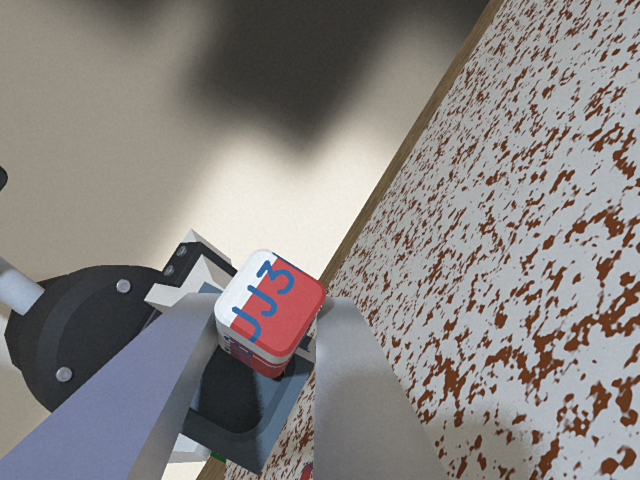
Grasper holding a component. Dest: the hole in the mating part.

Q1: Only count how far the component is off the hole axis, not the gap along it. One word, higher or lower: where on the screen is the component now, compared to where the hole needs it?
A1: higher

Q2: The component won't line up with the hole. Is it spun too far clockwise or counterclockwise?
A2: It's spun 5° too far clockwise.

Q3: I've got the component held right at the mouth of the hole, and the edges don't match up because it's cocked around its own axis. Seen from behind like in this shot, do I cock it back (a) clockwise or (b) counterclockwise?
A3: b

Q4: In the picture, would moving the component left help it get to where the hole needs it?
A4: Yes

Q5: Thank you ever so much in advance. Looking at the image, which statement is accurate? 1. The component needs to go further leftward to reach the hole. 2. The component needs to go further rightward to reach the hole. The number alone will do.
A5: 1

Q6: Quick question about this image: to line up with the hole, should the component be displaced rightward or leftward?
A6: It should be displaced leftward.

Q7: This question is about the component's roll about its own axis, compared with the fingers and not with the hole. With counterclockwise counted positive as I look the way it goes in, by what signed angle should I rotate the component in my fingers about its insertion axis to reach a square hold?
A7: 30°

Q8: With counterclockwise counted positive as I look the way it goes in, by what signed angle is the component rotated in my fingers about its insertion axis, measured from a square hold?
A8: -30°
